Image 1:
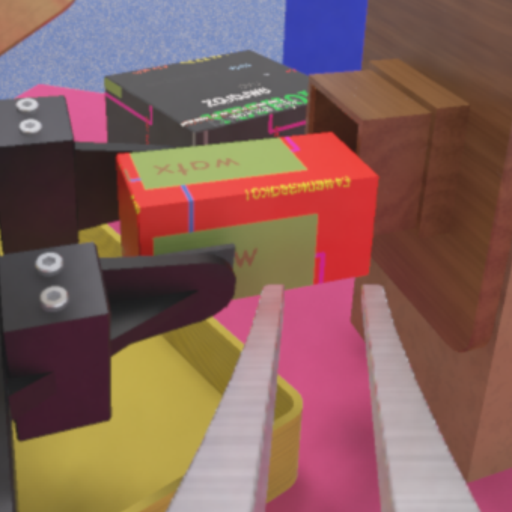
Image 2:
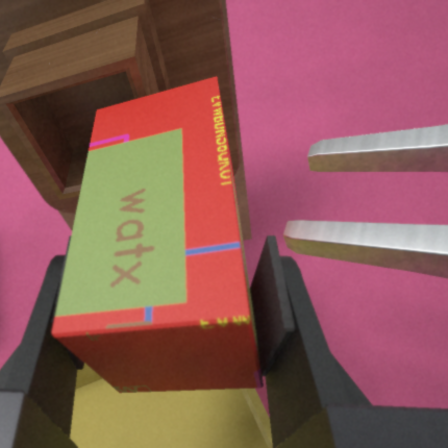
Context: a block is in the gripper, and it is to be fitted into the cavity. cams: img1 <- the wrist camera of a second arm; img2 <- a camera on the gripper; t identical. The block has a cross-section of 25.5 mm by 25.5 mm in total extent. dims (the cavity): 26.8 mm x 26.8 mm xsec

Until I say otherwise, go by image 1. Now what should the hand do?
Move the block 0.012 m toward the top of the picture and 0.014 m to the far side. Then push it straight in.
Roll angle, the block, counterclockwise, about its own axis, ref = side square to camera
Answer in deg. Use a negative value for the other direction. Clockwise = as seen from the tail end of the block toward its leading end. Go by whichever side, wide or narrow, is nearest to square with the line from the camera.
-30.3
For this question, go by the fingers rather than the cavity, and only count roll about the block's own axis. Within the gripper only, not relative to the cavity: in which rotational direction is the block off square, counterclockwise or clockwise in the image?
Counterclockwise
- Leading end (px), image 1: [350, 201]
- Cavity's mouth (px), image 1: [329, 154]
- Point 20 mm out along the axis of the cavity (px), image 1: [256, 163]
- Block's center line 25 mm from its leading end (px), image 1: [251, 215]
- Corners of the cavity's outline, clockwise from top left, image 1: [312, 88], [356, 126], [346, 223], [306, 177]
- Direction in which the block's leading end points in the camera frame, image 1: [0.92, -0.10, 0.38]
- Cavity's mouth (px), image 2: [90, 141]
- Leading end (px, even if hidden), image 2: [169, 142]
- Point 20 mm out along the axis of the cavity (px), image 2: [79, 200]
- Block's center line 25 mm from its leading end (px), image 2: [169, 224]
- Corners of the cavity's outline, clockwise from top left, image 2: [12, 106], [125, 73], [158, 170], [64, 190]
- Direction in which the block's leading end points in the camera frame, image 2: [0.07, -0.80, 0.60]
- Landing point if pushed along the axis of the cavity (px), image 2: [169, 135]
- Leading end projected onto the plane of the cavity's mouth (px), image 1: [359, 199]
